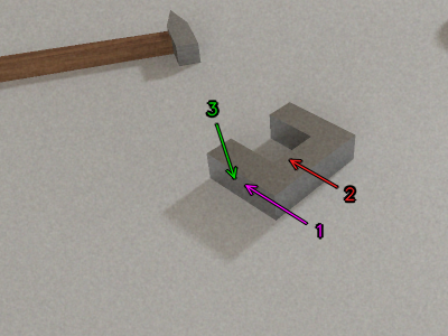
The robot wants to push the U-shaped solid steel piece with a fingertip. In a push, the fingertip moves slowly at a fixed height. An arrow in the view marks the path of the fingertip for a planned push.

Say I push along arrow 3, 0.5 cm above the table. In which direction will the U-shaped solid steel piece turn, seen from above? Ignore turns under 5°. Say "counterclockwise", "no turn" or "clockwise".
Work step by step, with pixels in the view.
The push goes from (216, 124) to (234, 177).
In the view, it goes mostly down.
The center of mass is at (288, 159). Projected to the push's height, it's at (288, 166).
The push's line passes left of the center of mass.
Pushing down, left of the center of mass, turns it counterclockwise.
Answer: counterclockwise
